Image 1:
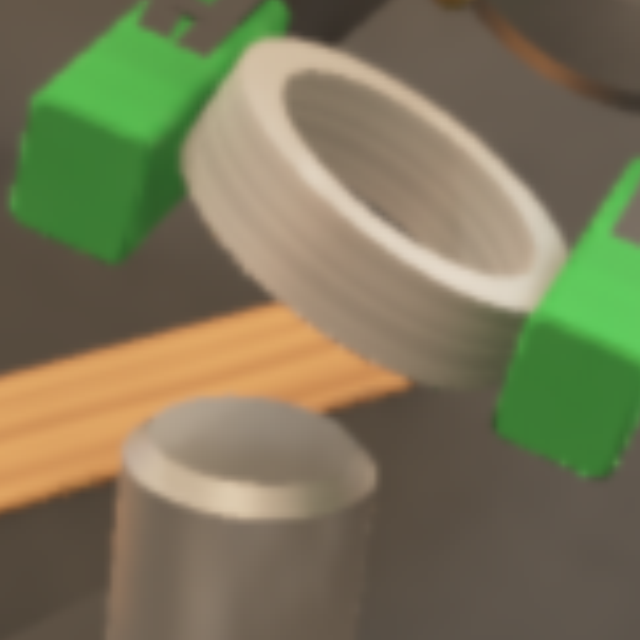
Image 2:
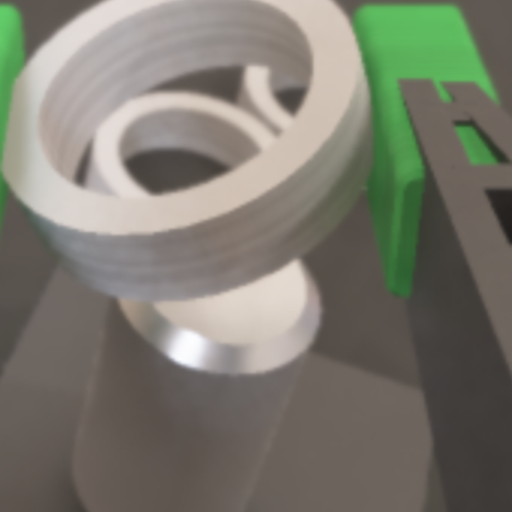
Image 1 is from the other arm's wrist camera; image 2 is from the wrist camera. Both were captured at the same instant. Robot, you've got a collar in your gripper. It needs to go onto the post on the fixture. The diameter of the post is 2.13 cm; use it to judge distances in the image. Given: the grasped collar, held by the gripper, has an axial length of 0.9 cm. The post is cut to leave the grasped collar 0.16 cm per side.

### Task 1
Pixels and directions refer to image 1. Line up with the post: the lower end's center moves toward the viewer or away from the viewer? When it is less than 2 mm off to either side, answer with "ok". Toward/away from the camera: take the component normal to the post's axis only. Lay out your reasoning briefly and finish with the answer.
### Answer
Image 1: lower end at (349, 255), post at (252, 439)
Image 2: lower end at (201, 159), post at (222, 276)
Let g be the gap along the axis, d the offset away from image 1's camera, and s the offset to the right in image 1
s ≈ 6.2 mm
In image 1 it looks 15.6 mm out along the axis: 0.9 g + 0.43 d - 0.01 s = 15.6
In image 2 it looks 9.4 mm out along the axis: 0.7 g - 0.61 d - 0.37 s = 9.4
Solving: g = 17.2 mm, d = 0.5 mm
Final answer: ok
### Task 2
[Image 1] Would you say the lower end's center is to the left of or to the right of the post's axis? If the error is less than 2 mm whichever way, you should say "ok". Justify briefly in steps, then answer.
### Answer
Lower end at (349, 255), post at (252, 439)
Gap along the axis ≈ 17.1 mm
Pushed straight on, it lands at (326, 445)
Its miss has a component of 74.2 px to the right
Scale that way ≈ 12.01 px/mm
Offset = 74.2 / 12.01 = 6.2 mm
Final answer: right
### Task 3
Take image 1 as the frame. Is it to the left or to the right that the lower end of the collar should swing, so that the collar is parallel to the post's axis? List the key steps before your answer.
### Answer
Lower end at (349, 255)
10 mm back along its center line: (419, 162)
If it were straight, that would be at (363, 137)
The difference has a component of 58.2 px to the right
At about 12.64 px/mm, that's 58.2 / 12.64 = 4.6 mm
Its top leans asin(4.6 / 10) = 27° that way, so its lower end points to the left
Final answer: right
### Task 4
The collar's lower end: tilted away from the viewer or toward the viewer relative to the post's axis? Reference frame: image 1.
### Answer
away
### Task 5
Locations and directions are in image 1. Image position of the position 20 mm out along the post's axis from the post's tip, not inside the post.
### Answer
(276, 214)
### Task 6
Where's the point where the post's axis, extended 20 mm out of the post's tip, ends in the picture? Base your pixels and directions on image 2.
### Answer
(269, 127)
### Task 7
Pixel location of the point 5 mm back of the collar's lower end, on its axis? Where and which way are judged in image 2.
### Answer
(185, 120)
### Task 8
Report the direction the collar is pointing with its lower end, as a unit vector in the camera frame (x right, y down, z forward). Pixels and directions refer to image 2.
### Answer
[0.28, 0.70, 0.65]
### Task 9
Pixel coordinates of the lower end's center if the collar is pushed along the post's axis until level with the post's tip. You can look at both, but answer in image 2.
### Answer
(166, 285)
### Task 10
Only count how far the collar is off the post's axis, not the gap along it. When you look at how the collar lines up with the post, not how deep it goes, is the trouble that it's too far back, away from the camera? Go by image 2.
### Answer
No
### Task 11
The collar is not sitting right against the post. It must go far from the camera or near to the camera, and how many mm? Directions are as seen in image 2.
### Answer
Far from the camera, by 3.5 mm.
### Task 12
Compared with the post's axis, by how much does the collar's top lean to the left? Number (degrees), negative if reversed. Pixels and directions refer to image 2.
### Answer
26
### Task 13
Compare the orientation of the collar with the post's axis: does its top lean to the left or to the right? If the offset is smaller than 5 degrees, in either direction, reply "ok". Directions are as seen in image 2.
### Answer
left
